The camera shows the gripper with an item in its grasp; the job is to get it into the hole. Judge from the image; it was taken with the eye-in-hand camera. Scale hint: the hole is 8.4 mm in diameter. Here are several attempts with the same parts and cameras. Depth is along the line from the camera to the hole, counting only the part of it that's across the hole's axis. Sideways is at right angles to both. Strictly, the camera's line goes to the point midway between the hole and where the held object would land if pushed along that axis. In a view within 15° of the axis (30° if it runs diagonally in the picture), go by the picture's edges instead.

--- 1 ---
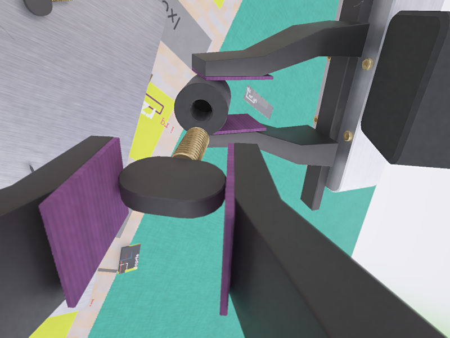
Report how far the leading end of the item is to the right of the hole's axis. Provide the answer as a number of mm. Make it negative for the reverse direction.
2.8
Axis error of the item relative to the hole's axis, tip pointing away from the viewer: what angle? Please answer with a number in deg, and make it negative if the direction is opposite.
-5
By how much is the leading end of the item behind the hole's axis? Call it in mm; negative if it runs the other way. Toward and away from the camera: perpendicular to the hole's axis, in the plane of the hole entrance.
1.3
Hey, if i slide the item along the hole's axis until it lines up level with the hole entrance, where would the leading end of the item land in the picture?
(206, 117)
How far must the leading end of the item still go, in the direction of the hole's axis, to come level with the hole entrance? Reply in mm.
21.6 mm

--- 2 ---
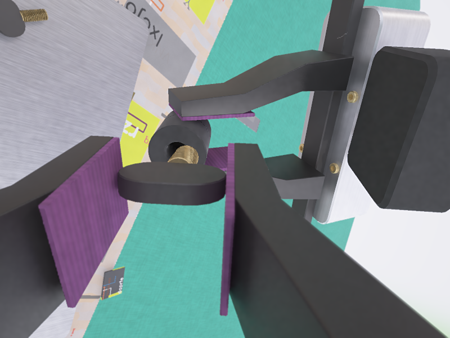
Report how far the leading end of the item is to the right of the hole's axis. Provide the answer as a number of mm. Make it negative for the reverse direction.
3.3
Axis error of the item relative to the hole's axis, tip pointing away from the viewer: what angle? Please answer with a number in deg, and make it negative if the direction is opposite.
11
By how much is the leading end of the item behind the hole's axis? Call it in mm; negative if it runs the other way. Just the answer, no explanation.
-3.5
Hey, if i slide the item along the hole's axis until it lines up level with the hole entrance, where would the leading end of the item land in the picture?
(189, 148)
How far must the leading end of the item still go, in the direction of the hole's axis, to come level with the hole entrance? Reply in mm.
7.0 mm

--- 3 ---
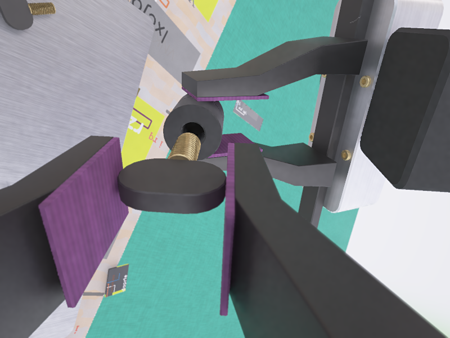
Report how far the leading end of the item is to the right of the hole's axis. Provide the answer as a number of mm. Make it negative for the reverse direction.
0.0
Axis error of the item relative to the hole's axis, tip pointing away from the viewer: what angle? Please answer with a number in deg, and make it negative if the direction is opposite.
0
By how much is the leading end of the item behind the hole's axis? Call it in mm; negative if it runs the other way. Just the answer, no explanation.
0.0
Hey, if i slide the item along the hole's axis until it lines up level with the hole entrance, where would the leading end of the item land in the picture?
(192, 134)
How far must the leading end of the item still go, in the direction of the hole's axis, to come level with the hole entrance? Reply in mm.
9.2 mm

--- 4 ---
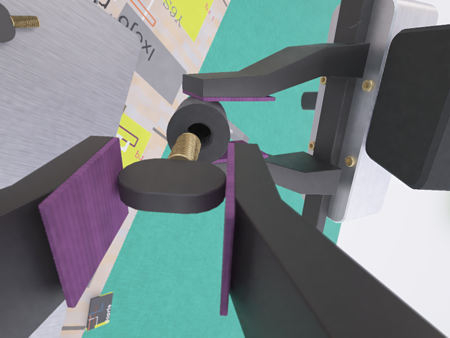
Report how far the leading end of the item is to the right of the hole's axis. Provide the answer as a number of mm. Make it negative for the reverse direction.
-2.5
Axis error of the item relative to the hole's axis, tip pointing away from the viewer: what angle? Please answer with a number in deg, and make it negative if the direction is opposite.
-5
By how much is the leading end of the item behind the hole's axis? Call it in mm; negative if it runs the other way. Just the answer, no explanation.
2.8
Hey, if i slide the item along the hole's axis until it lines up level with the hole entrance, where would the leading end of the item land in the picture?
(189, 142)
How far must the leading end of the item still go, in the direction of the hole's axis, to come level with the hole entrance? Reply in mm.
1.5 mm

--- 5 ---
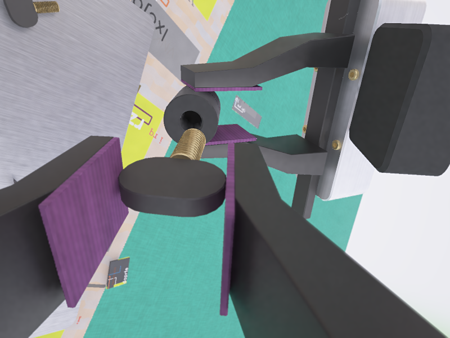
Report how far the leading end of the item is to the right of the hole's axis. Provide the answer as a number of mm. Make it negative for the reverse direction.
3.3
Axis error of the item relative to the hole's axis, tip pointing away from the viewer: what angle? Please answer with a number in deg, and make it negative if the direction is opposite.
-5
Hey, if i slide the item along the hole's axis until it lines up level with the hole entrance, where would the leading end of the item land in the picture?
(200, 122)
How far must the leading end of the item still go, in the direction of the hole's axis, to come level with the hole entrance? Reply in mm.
18.7 mm

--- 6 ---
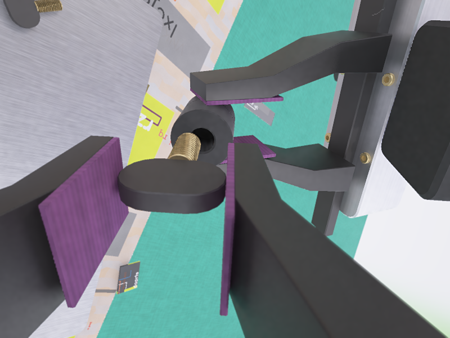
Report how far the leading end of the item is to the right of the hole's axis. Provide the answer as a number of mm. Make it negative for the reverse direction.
-3.4
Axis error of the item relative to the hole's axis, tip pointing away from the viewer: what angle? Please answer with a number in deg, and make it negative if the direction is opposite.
2
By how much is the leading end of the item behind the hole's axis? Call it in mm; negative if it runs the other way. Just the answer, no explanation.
1.5
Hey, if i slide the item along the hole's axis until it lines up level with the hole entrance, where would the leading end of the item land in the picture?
(190, 140)
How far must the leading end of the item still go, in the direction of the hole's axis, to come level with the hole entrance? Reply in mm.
2.7 mm

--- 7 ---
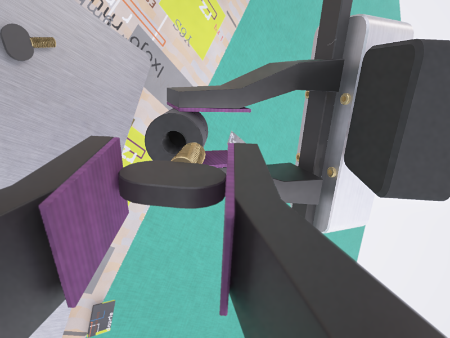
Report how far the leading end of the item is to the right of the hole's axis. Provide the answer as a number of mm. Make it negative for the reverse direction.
8.1
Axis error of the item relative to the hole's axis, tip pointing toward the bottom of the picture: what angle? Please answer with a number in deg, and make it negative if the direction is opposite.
0
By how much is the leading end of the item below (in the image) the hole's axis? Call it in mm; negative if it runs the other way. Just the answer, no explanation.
1.6
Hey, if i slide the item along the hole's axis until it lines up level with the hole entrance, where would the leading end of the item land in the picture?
(196, 147)
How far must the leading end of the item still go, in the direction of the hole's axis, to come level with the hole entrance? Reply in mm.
8.2 mm

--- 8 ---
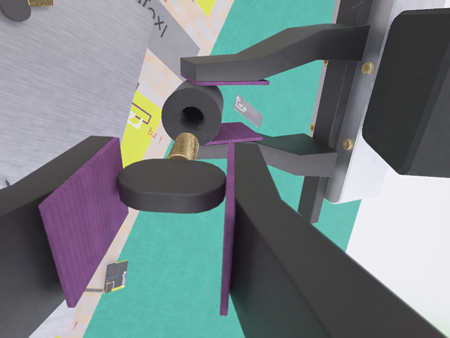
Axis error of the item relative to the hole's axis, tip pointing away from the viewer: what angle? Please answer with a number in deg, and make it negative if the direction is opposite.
1
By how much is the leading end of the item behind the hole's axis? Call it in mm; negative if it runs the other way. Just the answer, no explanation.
5.0
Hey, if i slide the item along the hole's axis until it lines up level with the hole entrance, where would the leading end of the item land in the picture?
(190, 134)
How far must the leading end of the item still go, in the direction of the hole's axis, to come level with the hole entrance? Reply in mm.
9.4 mm
